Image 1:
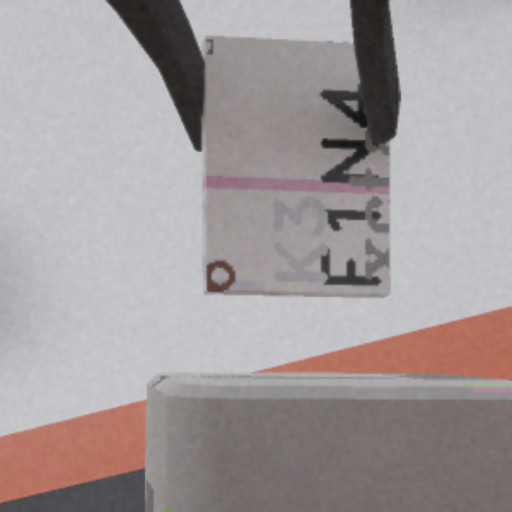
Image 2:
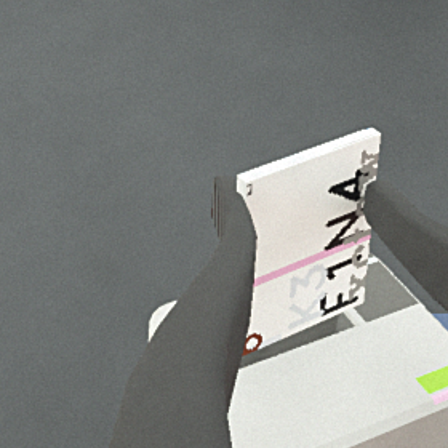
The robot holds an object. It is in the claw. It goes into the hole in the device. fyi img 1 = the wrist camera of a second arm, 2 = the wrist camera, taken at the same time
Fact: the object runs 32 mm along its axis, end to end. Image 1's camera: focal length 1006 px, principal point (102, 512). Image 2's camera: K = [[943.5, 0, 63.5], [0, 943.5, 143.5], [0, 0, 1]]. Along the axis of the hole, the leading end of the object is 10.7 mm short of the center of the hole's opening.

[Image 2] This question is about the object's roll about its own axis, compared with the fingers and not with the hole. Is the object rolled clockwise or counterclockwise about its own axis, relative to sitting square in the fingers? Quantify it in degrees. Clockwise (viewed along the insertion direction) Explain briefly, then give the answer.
Across its leading end, its midline runs from (238, 353) to (358, 300)
Square in the fingers, that would run from (224, 327) to (377, 324)
So it's rolled about 30° counterclockwise
Final answer: counterclockwise, 30 degrees
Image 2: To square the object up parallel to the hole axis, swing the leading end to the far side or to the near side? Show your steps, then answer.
Leading end at (300, 326)
30 mm back along its center line: (310, 164)
If it were straight, that would be at (332, 183)
The difference has a component of 16.3 px to the far side
At about 4.43 px/mm, that's 16.3 / 4.43 = 3.7 mm
Its rear end leans asin(3.7 / 30) = 7° that way, so its leading end points to the near side
Final answer: far side
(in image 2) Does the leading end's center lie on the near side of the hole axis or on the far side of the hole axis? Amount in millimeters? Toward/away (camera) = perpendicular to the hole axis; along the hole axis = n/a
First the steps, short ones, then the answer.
Image 2: leading end at (300, 326), hole at (285, 338)
Image 1: leading end at (296, 294), hole at (303, 377)
Let g be the gap along the axis, d the offset away from image 2's camera, and s the offset to the right in image 2
s ≈ 1.9 mm
In image 2 it looks 2.6 mm out along the axis: 0.66 g + 0.75 d - 0.01 s = 2.6
In image 1 it looks 10.4 mm out along the axis: 1.0 g + 0.04 d - 0.02 s = 10.4
Solving: g = 10.7 mm, d = -5.9 mm
Final answer: near side, 5.9 mm
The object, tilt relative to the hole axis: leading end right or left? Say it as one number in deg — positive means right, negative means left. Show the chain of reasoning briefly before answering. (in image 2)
Leading end at (300, 326)
30 mm back along its center line: (310, 164)
If it were straight, that would be at (332, 183)
The difference has a component of 26.2 px left
At about 7.32 px/mm, that's 26.2 / 7.32 = 3.6 mm
Its rear end leans asin(3.6 / 30) = 7° that way, so its leading end points right
Final answer: +7
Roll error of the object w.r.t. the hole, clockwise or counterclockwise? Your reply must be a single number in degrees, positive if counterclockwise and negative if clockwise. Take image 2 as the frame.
+4
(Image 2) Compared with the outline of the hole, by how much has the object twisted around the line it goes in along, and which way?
Anticlockwise, 4°.
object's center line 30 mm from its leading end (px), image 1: (296, 58)
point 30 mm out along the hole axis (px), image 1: (313, 144)
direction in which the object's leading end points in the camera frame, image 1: [0.01, 1.00, 0.01]
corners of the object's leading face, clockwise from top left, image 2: (234, 349), (354, 296), (363, 303), (242, 357)
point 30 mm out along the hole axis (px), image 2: (312, 209)
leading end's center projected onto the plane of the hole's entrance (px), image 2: (290, 368)
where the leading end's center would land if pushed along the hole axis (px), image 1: (293, 379)
